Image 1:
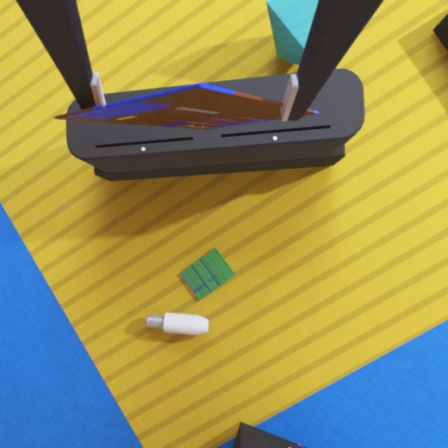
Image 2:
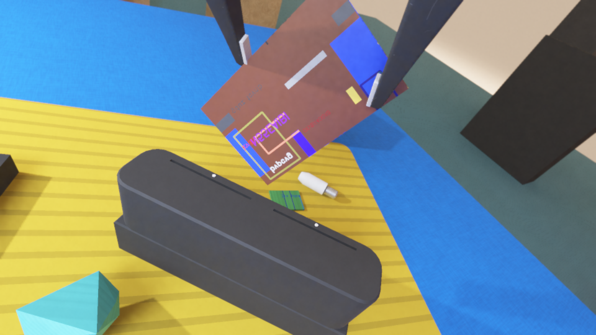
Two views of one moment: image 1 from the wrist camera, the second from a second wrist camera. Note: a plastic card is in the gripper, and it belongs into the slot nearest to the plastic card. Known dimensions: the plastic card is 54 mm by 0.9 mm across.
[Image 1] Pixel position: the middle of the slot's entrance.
(274, 131)
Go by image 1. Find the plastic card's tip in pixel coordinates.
(257, 121)
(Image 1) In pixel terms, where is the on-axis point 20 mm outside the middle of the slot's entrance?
(278, 119)
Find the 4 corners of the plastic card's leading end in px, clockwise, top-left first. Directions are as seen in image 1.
(208, 127), (315, 112), (315, 114), (208, 129)
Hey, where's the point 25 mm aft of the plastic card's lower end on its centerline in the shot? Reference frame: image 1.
(229, 118)
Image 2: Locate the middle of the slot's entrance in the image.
(210, 179)
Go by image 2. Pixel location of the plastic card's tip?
(235, 148)
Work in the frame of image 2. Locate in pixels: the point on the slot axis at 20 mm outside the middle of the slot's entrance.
(214, 155)
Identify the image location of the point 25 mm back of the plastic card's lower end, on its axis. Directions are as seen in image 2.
(267, 121)
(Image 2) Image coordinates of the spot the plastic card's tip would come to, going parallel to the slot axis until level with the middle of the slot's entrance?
(227, 183)
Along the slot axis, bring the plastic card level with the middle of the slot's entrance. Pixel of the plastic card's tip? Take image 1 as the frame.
(255, 138)
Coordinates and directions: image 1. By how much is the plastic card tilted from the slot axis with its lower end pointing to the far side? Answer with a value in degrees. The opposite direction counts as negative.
18
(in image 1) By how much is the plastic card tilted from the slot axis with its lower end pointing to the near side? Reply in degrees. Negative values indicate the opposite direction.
-18
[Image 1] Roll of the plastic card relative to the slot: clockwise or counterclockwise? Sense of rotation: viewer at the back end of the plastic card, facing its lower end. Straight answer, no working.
clockwise
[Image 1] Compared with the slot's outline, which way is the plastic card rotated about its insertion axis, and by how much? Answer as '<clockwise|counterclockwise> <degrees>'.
clockwise 3
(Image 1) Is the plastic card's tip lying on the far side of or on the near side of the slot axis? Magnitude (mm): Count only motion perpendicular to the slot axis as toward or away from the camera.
5 mm to the near side
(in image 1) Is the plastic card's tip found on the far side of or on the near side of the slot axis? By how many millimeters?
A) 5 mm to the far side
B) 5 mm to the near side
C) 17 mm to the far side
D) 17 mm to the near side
B
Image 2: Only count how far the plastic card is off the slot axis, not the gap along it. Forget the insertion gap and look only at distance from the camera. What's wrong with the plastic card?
Too close to the camera.
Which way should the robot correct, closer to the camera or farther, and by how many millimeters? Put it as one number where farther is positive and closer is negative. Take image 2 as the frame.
+1 mm
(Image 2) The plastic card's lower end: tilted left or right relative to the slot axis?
left
